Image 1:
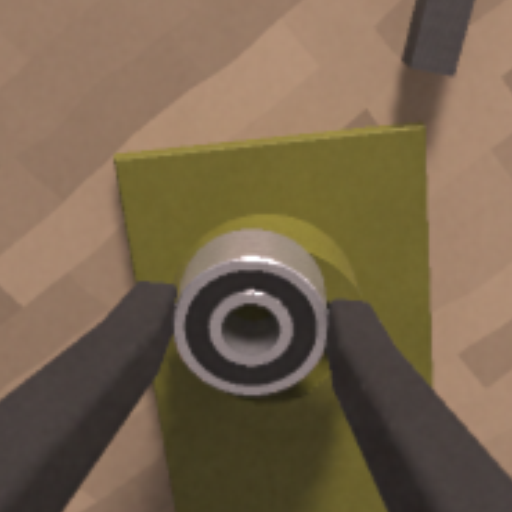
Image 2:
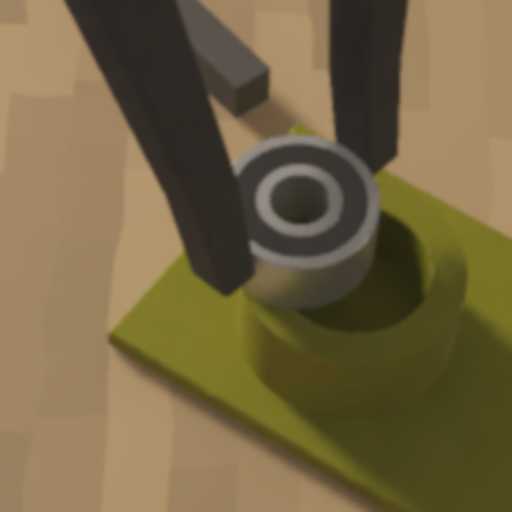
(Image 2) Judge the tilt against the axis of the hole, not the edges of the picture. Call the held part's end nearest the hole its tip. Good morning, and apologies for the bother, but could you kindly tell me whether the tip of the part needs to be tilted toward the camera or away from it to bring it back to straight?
Toward
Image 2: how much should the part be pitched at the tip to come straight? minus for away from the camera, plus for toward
+4°
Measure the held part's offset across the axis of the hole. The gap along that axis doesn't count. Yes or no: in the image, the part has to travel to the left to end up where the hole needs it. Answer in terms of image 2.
No
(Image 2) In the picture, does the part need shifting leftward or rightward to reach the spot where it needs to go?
It needs shifting rightward.
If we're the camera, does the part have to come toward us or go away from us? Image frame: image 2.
toward us
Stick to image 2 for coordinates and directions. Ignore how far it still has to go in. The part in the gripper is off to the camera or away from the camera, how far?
Away from the camera, 3 mm.
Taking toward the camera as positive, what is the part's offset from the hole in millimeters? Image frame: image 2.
-3 mm
